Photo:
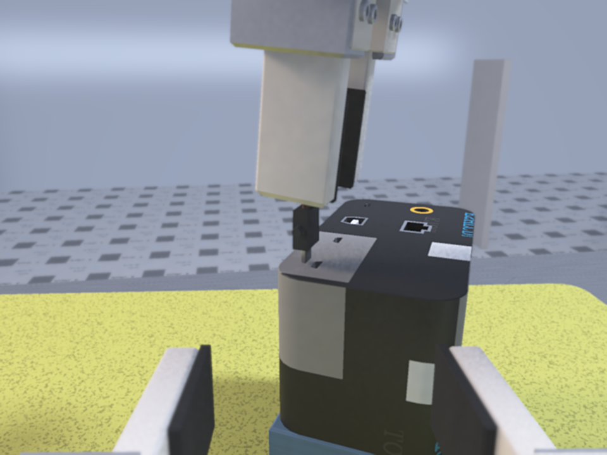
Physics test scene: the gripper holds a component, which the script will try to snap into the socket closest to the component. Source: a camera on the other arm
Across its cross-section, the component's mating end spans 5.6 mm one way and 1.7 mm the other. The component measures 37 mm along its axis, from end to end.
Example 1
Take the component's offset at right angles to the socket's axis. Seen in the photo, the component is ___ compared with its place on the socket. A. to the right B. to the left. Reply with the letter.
B
